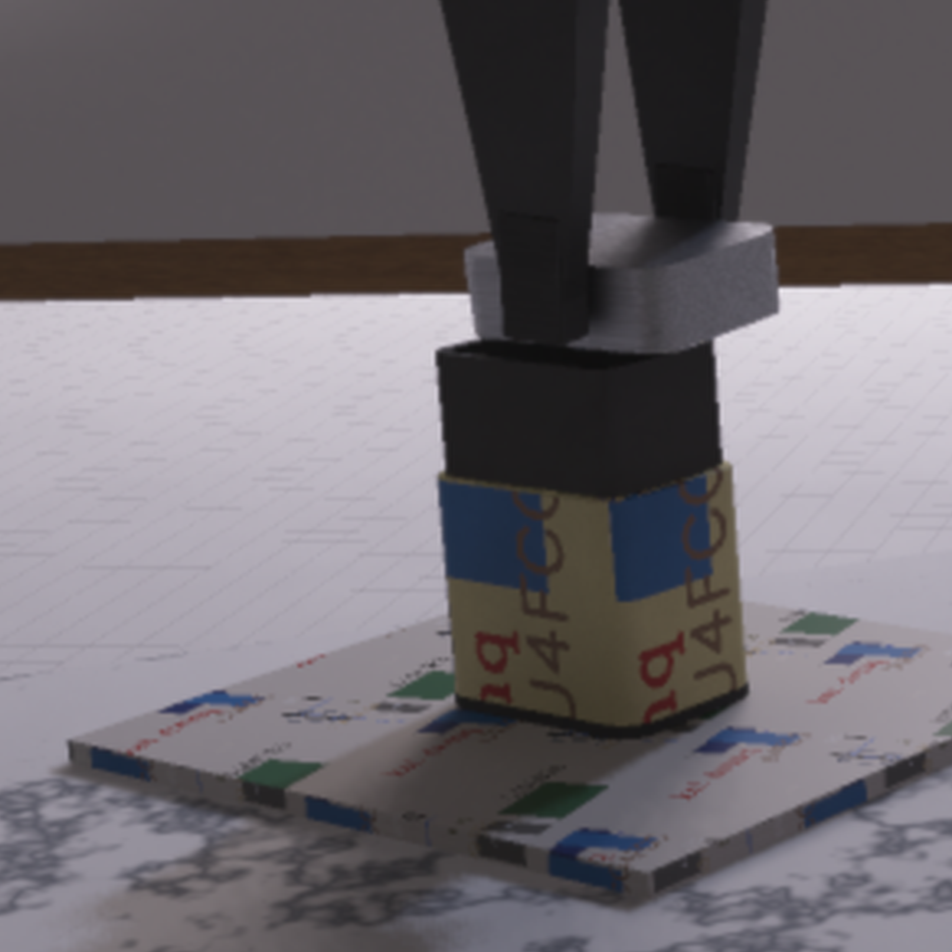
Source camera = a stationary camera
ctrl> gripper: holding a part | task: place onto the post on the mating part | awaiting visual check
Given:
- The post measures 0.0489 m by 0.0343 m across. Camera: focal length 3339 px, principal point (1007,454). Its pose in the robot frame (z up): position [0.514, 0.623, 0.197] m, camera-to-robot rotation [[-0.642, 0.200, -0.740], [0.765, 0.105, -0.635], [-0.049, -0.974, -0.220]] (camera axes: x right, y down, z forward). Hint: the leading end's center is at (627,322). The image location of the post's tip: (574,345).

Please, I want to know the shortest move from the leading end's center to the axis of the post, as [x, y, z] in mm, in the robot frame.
[1.0, -14.6, 0.0]

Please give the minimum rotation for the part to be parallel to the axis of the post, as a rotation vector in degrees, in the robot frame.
[0, -4, 0]

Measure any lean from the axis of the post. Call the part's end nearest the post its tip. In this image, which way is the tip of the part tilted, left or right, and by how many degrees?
Right, 2 degrees

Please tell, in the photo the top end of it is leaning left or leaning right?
left

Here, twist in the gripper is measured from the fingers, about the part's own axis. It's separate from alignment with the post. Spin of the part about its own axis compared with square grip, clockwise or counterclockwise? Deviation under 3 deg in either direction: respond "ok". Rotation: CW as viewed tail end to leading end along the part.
Clockwise

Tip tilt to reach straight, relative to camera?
3° toward the camera.

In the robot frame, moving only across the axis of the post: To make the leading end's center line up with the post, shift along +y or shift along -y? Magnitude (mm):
14.6 mm -y

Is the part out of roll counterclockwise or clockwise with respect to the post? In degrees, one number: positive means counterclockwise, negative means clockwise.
2

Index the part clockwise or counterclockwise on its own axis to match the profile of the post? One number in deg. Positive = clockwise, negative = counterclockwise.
2

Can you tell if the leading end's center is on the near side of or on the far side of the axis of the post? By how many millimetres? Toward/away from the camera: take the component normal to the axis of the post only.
Hard to tell from this view: probably between 22.0 mm to the near side and 7.0 mm to the near side. A closer look or another angle would help.
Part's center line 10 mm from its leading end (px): (621,272)
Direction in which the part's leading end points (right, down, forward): [0.08, 0.96, 0.27]
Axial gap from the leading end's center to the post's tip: 5.6 mm
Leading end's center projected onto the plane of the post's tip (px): (629,350)
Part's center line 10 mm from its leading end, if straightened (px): (623,271)
